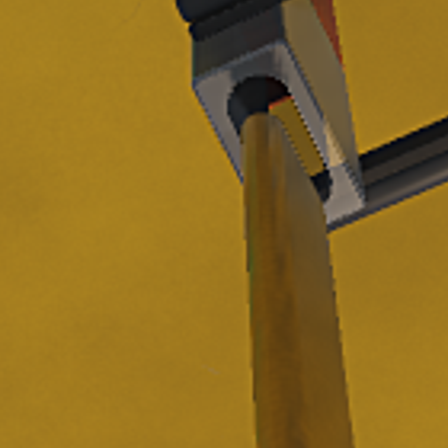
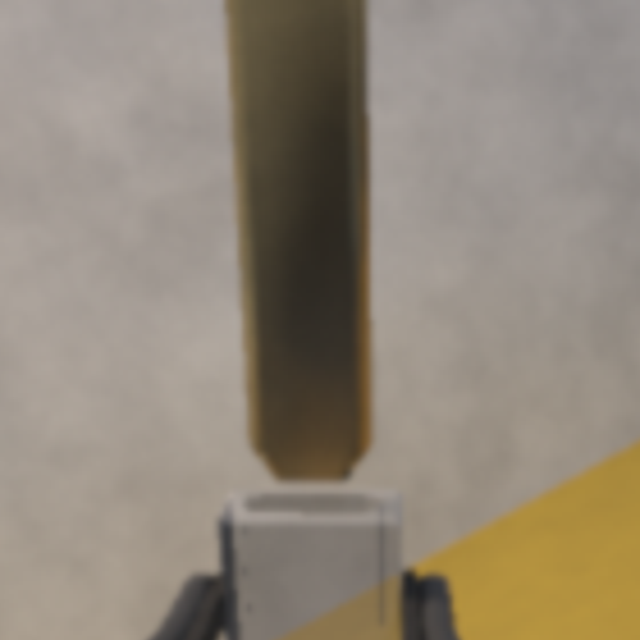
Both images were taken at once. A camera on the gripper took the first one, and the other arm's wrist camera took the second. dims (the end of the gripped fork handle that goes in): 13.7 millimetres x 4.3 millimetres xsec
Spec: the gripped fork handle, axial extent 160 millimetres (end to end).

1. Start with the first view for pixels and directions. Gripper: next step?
It's lined up and straight, so push it straight in.
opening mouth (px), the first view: (280, 146)
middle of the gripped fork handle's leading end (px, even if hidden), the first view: (281, 157)
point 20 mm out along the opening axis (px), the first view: (287, 232)
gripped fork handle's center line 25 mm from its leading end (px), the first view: (291, 270)
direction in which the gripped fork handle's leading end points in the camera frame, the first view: [-0.05, -0.53, 0.85]
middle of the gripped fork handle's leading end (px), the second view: (311, 478)
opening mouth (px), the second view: (312, 503)
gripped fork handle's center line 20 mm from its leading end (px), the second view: (305, 297)
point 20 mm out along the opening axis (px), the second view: (306, 325)
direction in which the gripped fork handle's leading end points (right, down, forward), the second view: [0.00, 0.93, 0.38]
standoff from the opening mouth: 2.9 mm
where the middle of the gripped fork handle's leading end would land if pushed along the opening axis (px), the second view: (312, 503)
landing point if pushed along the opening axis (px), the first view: (280, 146)
